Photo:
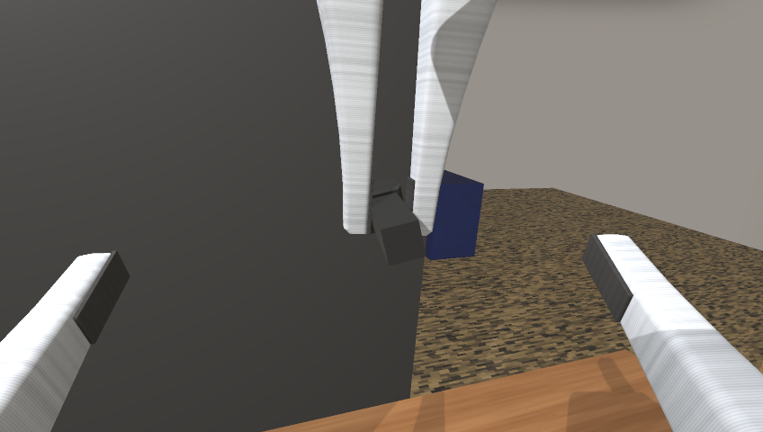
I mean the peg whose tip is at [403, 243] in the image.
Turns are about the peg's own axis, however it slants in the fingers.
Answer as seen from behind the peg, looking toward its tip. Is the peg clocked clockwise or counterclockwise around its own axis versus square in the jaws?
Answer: clockwise

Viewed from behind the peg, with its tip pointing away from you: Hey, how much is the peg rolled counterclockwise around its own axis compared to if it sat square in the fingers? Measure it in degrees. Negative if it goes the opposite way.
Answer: -17
